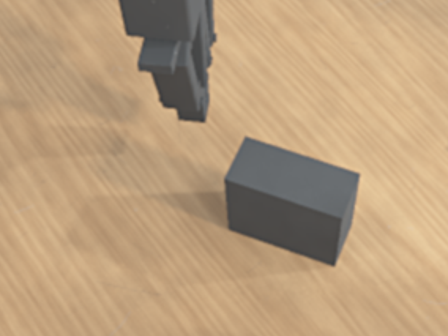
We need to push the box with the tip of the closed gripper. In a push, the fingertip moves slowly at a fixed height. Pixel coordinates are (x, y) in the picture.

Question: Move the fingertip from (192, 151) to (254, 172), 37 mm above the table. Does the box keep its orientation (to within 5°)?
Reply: Yes
